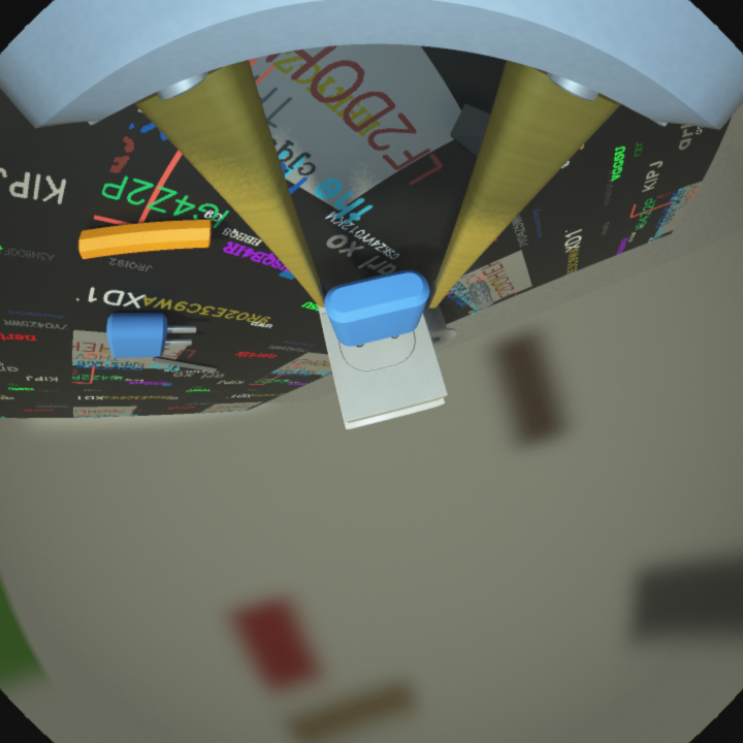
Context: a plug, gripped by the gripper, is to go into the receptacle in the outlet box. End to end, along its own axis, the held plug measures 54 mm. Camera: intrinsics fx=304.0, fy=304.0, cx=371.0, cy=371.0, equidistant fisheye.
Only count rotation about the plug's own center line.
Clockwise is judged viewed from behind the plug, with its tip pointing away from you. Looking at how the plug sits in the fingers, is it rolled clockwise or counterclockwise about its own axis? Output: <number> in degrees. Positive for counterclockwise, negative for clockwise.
14.8
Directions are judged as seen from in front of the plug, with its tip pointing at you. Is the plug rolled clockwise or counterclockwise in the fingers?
Clockwise
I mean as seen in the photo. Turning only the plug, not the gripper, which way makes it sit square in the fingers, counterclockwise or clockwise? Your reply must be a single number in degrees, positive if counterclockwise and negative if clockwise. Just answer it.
-14.8
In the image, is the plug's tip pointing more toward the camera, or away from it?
Away
